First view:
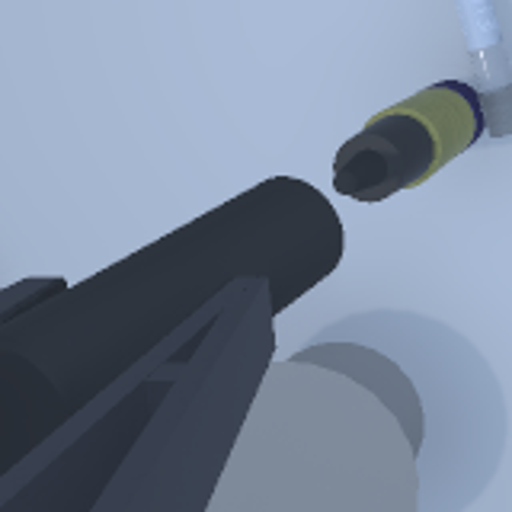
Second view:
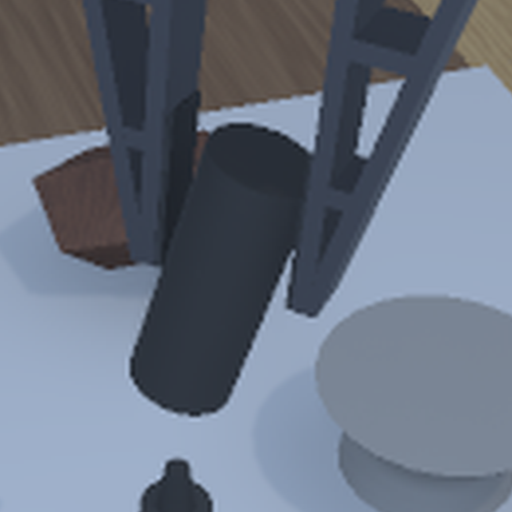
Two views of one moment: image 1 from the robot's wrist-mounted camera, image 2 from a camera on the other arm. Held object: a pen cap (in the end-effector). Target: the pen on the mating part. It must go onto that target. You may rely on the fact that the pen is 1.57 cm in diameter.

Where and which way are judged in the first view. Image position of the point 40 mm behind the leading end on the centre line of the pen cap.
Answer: (63, 380)
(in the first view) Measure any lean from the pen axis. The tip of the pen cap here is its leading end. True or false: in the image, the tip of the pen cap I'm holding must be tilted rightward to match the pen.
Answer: False
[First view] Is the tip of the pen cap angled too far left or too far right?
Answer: Too far right
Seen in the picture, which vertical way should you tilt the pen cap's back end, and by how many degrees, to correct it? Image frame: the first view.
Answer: Up, 8°
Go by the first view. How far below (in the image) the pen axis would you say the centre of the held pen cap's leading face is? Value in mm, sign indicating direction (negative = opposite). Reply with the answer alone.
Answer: 1.7
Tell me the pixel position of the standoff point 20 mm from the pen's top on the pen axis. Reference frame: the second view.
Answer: (180, 388)
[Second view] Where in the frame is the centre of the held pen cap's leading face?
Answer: (180, 378)
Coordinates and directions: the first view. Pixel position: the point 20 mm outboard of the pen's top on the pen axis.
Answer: (290, 217)
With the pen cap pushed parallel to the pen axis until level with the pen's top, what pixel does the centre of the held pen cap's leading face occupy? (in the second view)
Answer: (177, 459)
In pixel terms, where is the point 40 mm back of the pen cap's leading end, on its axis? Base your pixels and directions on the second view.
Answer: (250, 195)
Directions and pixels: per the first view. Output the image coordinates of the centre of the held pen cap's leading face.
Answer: (294, 229)
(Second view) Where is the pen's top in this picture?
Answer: (177, 467)
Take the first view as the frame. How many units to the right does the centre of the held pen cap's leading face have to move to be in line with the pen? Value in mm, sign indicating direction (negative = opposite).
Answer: -0.9
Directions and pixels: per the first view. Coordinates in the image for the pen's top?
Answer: (345, 183)
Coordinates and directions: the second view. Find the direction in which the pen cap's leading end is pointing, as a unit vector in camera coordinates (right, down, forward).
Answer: [-0.30, 0.65, 0.70]
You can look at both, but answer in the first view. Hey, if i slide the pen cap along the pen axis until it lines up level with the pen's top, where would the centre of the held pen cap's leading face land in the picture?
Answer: (350, 192)
